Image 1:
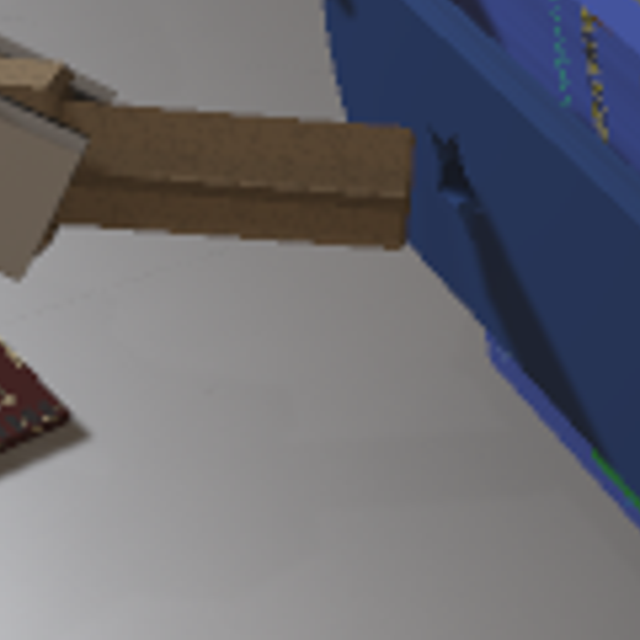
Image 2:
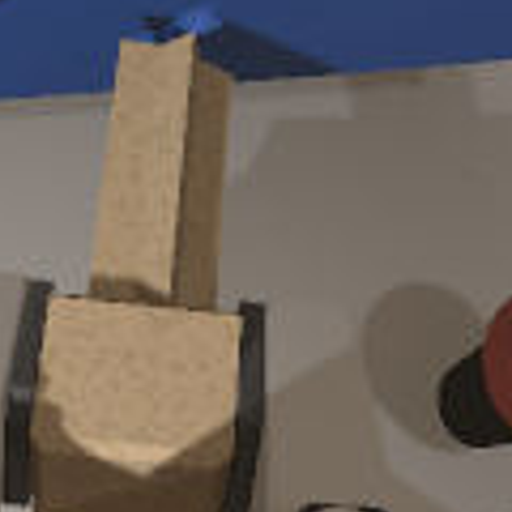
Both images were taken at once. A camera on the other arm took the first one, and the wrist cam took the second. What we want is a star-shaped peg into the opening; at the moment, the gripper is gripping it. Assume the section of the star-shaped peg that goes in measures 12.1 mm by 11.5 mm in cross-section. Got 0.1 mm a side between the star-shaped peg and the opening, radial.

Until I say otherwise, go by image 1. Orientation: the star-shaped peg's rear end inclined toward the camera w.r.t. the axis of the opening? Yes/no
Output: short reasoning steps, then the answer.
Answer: If it were straight, the star-shaped peg would be seen about 74° from end-on
It's seen about 89° from end-on
Its rear end leans 89 - 74 = 15° away from the camera, so its leading end points toward the camera
Final answer: no
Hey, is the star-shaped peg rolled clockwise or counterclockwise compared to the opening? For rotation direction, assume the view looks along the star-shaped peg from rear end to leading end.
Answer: counterclockwise
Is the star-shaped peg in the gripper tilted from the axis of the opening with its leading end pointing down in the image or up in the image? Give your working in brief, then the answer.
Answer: Leading end at (411, 185)
30 mm back along its center line: (97, 161)
If it were straight, that would be at (118, 288)
The difference has a component of 128.3 px up in the image
At about 10.62 px/mm, that's 128.3 / 10.62 = 12.1 mm
Its rear end leans asin(12.1 / 30) = 24° that way, so its leading end points down in the image
Final answer: down
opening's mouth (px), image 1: (455, 179)
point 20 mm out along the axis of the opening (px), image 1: (263, 247)
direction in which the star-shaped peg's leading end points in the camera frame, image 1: [0.99, 0.07, 0.12]
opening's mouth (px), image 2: (175, 28)
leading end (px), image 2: (170, 64)
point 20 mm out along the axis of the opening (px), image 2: (222, 211)
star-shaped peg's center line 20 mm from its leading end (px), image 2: (153, 224)
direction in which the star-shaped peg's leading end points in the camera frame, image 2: [0.04, -0.68, 0.73]
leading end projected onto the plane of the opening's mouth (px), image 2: (161, 29)
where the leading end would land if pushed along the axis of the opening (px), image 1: (448, 172)
